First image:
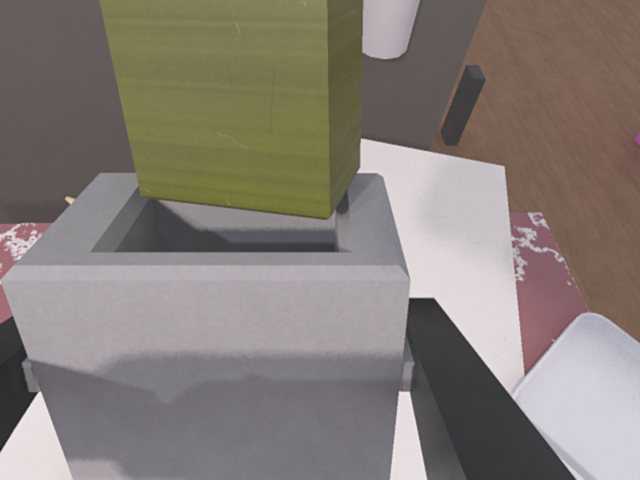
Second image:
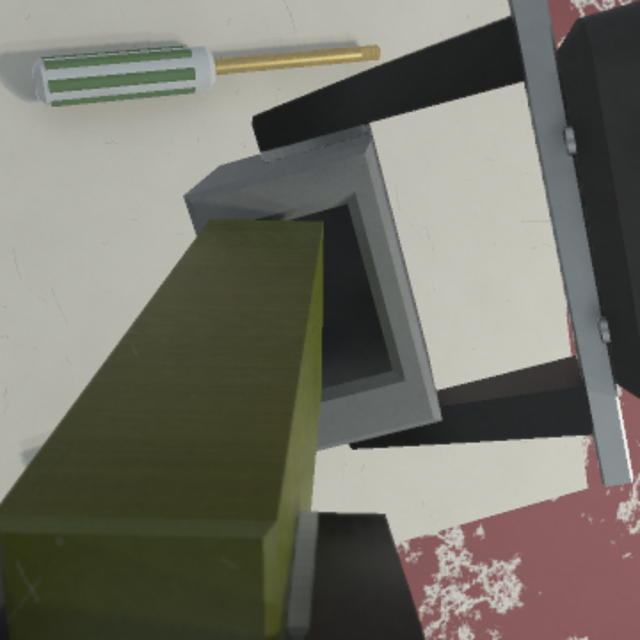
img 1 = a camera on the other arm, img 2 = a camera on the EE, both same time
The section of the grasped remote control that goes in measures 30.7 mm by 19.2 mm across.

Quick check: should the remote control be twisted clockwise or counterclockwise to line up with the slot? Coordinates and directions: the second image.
counterclockwise

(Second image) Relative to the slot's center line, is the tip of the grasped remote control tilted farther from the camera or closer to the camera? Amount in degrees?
1° closer
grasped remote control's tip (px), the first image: [256, 185]
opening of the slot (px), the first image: [234, 212]
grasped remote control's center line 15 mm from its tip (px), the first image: [247, 94]
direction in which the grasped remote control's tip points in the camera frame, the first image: [0.02, 0.86, 0.50]
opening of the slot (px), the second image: [316, 307]
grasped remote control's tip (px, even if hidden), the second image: [267, 306]
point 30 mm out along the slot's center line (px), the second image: [307, 360]
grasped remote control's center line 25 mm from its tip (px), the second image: [254, 352]
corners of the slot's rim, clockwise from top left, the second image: [236, 236], [347, 205], [393, 374], [288, 400]
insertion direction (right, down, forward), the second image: [0.03, -0.38, 0.93]
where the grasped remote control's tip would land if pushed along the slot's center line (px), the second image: [268, 305]
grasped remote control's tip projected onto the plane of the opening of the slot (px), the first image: [256, 189]

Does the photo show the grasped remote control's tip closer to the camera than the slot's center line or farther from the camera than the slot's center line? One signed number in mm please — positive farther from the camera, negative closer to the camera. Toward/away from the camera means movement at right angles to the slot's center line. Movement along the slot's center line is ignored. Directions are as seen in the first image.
7.7

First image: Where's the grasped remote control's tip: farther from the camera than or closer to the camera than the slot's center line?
farther
